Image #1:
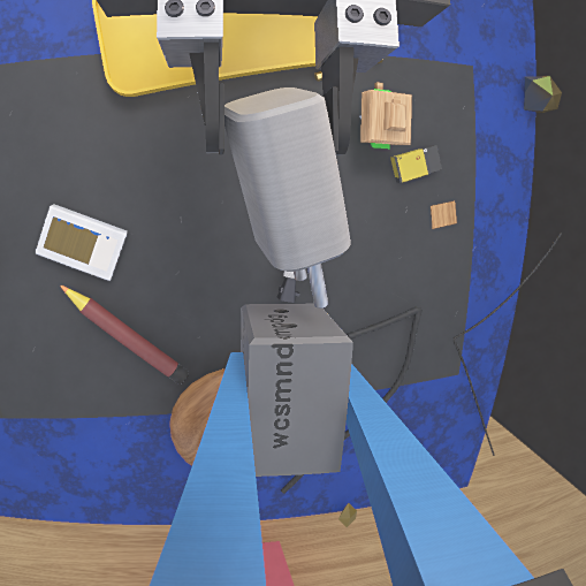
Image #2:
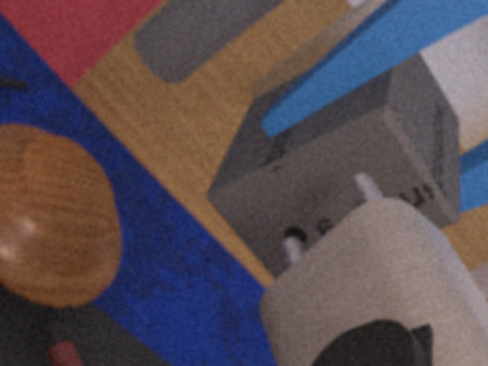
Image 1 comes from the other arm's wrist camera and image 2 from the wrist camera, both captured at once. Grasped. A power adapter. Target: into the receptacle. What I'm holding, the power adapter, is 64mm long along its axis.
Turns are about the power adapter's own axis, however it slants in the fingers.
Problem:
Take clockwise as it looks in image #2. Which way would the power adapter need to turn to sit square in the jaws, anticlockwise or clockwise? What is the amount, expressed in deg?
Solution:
11 deg clockwise
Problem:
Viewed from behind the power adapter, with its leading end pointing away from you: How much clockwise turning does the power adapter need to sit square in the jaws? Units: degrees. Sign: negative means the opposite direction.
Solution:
11
